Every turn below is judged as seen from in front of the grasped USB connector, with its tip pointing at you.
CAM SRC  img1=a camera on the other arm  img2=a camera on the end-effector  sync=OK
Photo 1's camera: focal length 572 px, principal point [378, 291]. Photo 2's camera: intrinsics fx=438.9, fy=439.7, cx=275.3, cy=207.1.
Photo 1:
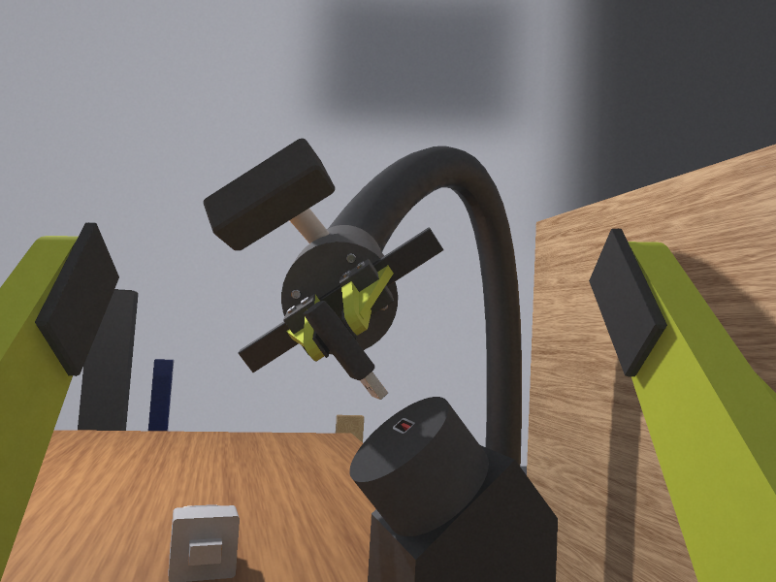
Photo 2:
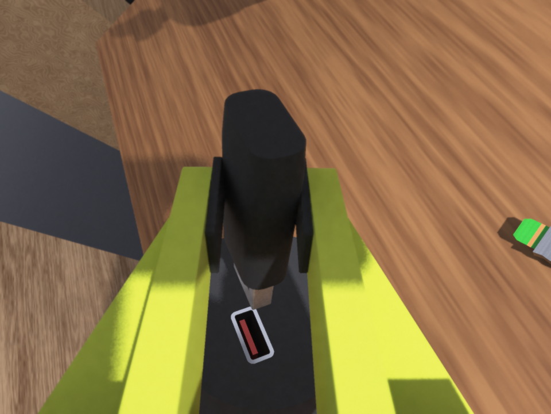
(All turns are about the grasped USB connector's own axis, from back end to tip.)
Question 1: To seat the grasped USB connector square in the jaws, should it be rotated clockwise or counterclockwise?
Counterclockwise
